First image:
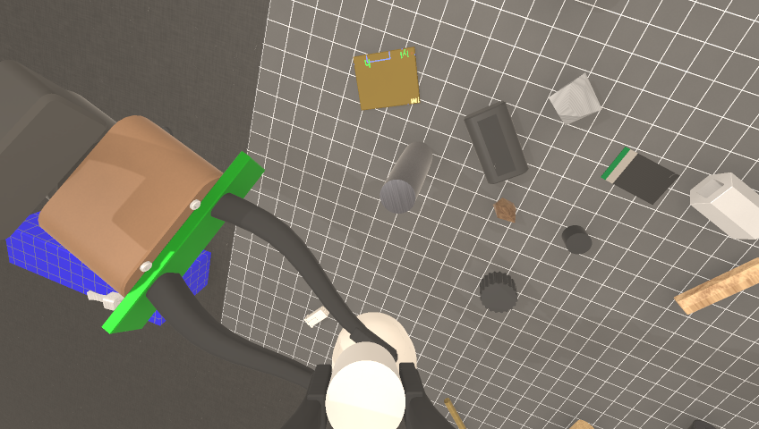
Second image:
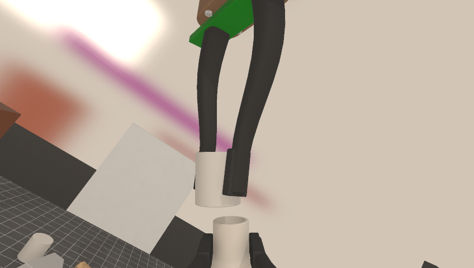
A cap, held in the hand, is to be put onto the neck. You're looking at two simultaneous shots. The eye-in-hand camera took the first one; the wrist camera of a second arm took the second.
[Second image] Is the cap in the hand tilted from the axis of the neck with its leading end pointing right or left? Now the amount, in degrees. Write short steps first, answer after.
Leading end at (218, 203)
20 mm back along its center line: (218, 165)
If it were straight, that would be at (218, 165)
The difference has a component of 0.0 px left
At about 1.85 px/mm, that's 0.0 / 1.85 = 0.0 mm
Its rear end leans asin(0.0 / 20) = 0° that way
Answer: 0°

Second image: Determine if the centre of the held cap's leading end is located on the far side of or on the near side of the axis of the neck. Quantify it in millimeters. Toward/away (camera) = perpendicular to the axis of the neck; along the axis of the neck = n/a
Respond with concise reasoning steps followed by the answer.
The second image: leading end at (218, 203), neck at (230, 219)
The first image: leading end at (365, 375), neck at (377, 397)
Let g be the gap along the axis, d the offset away from the second image's camera, and s the offset to the right in the second image
s ≈ -7.1 mm
In the second image it looks 8.4 mm out along the axis: 0.97 g + 0.23 d + 0.01 s = 8.4
In the first image it looks -3.8 mm across the axis (right is positive): 0.77 d - 0.64 s = -3.8
Solving: g = 11.3 mm, d = -10.8 mm
Answer: 10.8 mm to the near side
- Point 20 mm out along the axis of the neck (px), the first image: (379, 418)
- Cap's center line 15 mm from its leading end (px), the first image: (365, 388)
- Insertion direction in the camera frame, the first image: [-0.04, 0.12, 0.99]
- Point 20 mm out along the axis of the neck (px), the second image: (230, 184)
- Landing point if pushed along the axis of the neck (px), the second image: (218, 225)
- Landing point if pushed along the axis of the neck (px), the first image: (365, 366)
